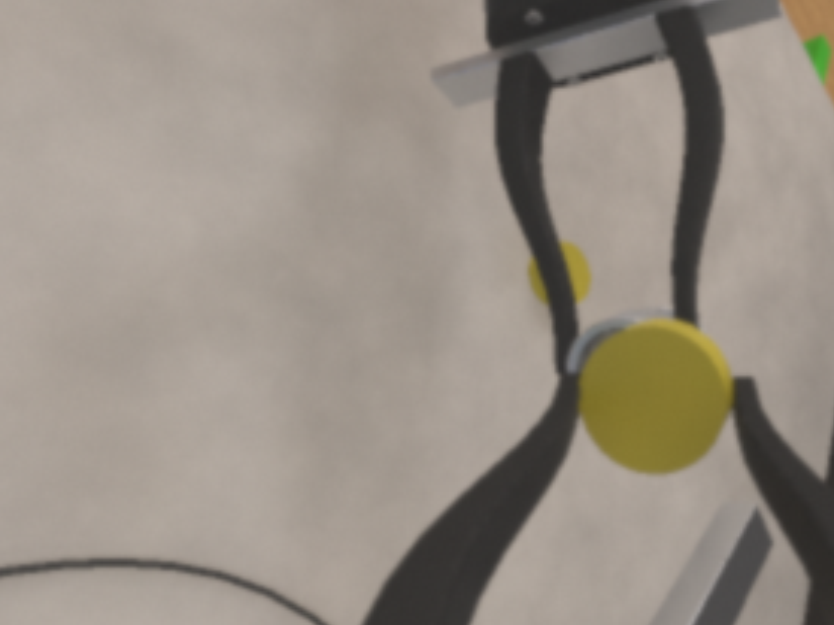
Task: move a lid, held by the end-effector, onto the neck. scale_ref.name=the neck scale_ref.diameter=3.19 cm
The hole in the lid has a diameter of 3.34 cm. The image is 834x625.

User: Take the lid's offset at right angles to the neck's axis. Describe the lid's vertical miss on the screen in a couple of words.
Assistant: Too far down
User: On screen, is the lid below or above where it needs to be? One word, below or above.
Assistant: below
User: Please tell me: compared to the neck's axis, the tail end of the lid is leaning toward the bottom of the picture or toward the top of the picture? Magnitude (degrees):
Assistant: 6° down
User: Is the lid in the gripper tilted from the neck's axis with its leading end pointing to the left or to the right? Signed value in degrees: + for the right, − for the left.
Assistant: +3
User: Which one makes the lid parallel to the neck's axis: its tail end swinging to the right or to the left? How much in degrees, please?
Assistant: 3° right
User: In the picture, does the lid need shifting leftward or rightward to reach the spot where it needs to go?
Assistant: It needs shifting leftward.
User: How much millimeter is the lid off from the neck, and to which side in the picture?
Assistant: 13.1 mm to the right
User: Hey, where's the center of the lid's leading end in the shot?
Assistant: (663, 388)
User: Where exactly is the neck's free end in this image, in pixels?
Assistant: (620, 373)
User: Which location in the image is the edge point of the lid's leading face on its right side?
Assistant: (733, 390)
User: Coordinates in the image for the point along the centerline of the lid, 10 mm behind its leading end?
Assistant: (655, 396)
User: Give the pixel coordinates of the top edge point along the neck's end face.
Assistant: (620, 319)
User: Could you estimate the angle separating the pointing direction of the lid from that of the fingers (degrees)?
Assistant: 19
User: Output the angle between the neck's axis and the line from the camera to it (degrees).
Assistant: 14
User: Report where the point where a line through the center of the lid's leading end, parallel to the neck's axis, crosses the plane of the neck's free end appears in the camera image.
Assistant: (666, 386)
